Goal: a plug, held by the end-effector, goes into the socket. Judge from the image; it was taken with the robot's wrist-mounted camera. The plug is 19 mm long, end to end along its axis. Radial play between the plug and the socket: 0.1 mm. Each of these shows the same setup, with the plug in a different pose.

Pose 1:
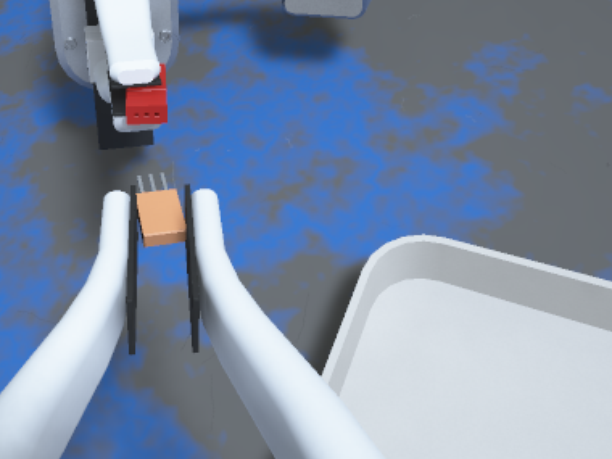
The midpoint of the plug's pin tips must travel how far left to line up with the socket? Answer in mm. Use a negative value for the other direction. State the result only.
0.9

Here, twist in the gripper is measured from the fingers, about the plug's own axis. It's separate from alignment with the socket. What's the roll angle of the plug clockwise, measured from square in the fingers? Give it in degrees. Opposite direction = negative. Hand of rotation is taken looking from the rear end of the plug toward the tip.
0

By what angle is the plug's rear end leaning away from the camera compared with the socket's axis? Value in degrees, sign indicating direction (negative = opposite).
5

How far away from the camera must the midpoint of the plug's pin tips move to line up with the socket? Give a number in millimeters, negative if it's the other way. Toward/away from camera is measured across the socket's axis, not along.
-0.9

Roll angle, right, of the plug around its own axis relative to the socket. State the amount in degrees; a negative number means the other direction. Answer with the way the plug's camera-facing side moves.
1

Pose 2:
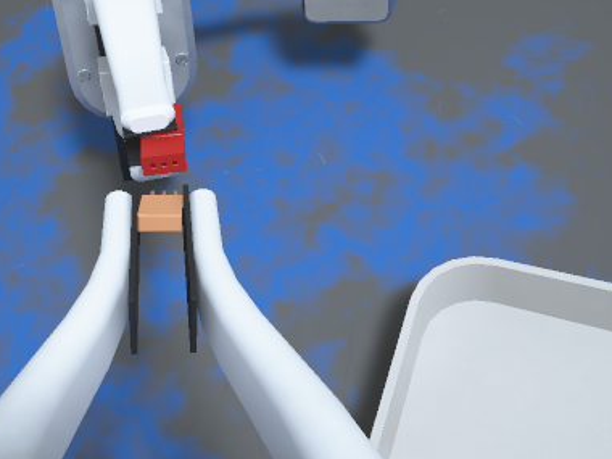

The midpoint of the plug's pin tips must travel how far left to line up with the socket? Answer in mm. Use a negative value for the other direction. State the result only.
-0.1

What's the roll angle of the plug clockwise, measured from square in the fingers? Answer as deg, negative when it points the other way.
1

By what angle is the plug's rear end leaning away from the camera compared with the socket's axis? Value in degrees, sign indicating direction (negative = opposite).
-19

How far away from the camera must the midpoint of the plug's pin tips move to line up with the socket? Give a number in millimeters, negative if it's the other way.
-1.3

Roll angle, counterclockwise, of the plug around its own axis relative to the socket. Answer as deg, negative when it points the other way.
-6

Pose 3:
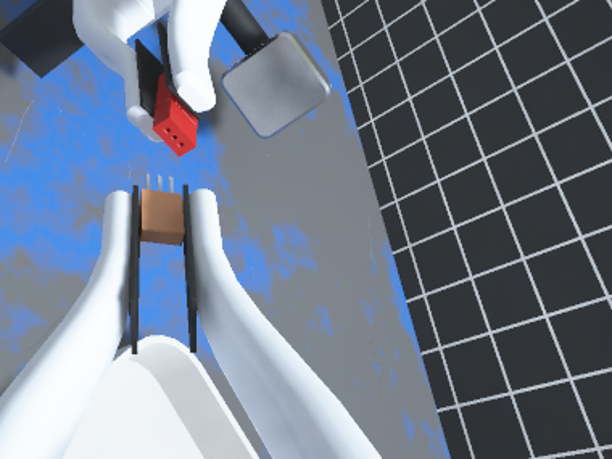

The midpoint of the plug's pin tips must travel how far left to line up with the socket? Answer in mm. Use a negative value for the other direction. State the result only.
-2.6

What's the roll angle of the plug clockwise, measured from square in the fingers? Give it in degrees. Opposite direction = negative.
12

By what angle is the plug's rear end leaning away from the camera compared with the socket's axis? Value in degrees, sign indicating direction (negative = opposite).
-1

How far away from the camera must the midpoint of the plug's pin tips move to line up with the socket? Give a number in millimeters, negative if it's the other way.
-2.4

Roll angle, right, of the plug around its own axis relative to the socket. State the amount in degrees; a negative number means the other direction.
-41

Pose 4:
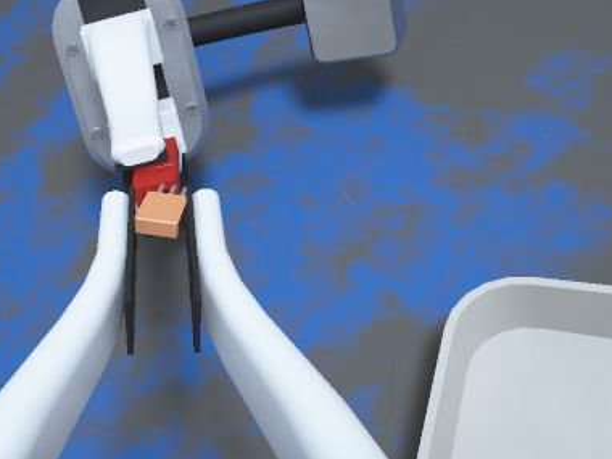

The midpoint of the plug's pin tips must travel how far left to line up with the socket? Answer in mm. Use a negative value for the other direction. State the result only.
4.1

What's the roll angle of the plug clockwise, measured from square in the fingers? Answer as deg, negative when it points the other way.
4

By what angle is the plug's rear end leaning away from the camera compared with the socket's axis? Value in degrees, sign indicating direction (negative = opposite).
-4

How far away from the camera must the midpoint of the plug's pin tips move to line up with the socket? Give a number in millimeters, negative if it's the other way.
4.7

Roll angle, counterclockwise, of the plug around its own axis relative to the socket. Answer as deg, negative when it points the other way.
-16

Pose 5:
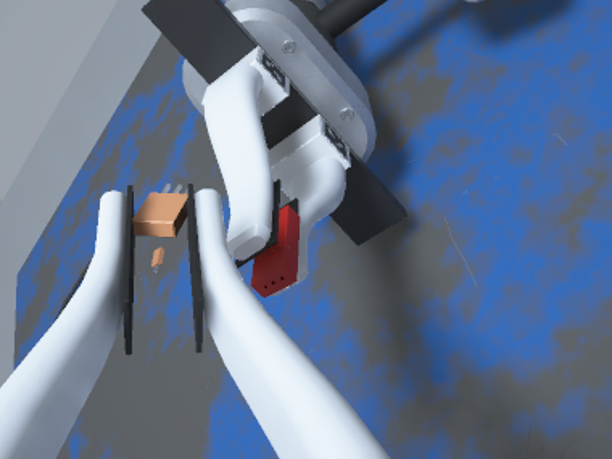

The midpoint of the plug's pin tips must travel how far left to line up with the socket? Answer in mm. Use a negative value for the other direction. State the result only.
-24.8

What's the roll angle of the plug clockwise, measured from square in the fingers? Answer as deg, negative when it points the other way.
-5

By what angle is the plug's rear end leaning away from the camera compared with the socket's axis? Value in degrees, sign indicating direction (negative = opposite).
-10

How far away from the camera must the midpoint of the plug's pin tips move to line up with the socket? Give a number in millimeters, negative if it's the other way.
24.4

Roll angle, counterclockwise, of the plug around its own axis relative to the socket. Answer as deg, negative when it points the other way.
-36

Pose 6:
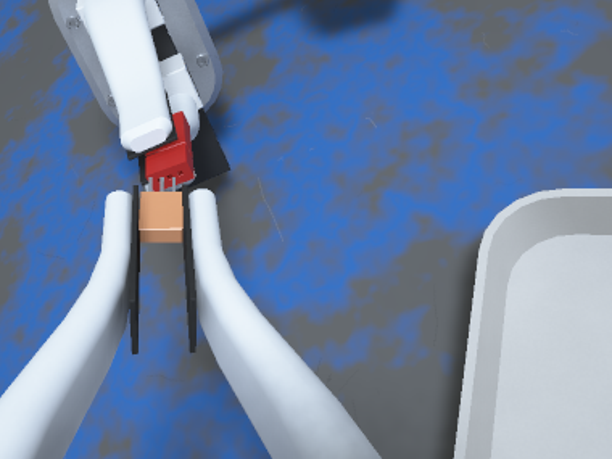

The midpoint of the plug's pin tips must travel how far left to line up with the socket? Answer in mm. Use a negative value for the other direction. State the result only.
-1.8

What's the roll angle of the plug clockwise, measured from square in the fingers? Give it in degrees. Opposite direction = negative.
0

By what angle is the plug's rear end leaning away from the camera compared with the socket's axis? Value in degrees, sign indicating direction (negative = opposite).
0

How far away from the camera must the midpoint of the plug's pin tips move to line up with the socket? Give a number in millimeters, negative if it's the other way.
4.7

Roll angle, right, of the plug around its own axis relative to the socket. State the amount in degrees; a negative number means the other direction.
22

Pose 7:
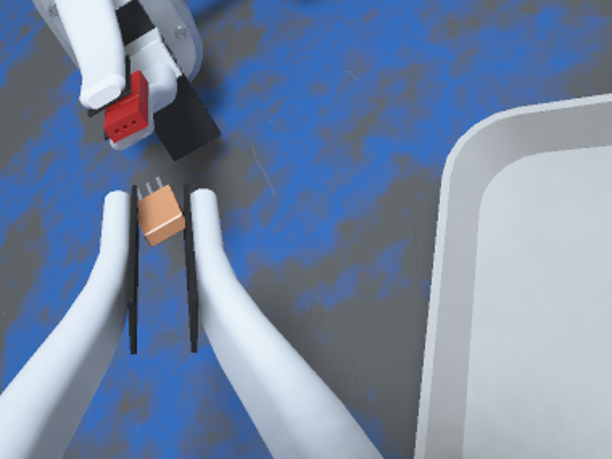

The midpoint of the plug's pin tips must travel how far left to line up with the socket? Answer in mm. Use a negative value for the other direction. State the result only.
5.7

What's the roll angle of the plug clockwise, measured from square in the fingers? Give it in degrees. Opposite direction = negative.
-26

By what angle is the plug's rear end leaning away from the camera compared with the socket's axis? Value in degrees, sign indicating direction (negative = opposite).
-7

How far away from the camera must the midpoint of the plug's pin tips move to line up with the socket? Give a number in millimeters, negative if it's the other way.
0.8

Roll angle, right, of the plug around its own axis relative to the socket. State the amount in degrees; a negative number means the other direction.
4

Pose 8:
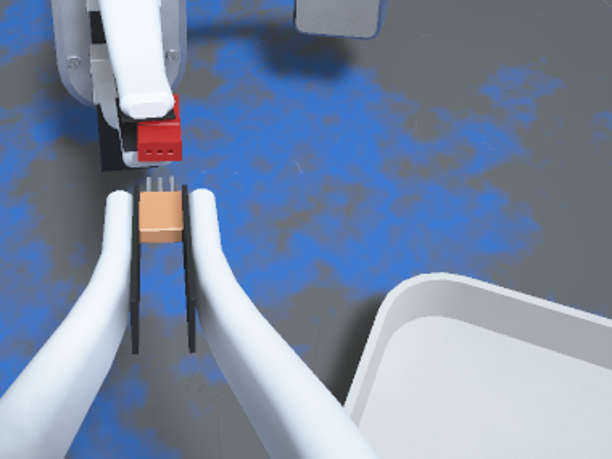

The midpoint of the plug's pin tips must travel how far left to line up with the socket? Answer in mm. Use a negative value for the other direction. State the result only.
0.0

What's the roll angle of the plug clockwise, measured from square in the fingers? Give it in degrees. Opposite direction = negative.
0

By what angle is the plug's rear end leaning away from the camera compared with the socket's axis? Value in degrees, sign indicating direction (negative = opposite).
0

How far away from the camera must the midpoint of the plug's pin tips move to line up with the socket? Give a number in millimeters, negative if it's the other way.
0.0

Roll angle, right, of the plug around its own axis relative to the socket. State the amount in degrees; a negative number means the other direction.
0
